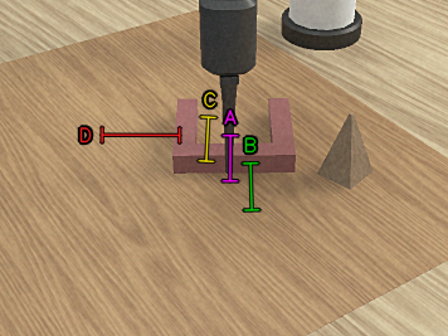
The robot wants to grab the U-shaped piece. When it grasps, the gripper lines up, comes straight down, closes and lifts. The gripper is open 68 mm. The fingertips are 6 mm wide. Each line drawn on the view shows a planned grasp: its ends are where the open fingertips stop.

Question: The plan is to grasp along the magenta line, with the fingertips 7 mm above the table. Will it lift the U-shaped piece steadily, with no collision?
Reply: Yes.
